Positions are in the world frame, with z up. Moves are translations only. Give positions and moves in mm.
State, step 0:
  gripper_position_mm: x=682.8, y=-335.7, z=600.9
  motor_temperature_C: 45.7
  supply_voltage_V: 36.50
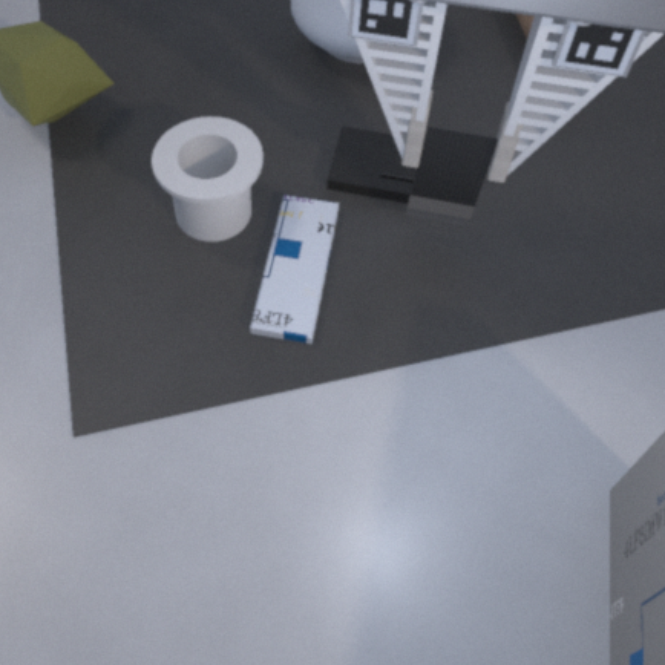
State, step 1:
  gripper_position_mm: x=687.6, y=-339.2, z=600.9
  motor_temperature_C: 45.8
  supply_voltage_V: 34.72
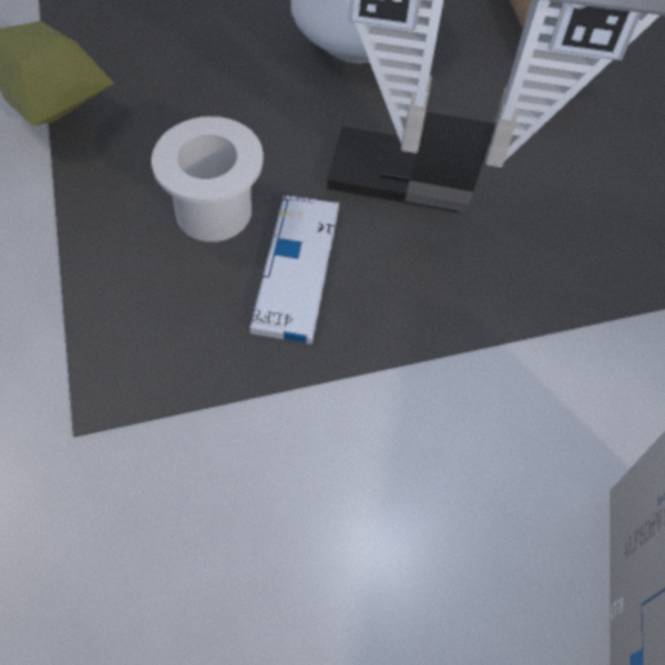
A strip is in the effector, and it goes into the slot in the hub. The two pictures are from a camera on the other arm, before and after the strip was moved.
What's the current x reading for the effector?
687.6 mm

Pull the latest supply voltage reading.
34.72 V

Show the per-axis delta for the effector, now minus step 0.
x=4.8, y=-3.5, z=0.0

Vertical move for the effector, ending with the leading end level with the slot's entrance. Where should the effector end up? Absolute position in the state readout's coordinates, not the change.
x=687.6, y=-339.2, z=598.2
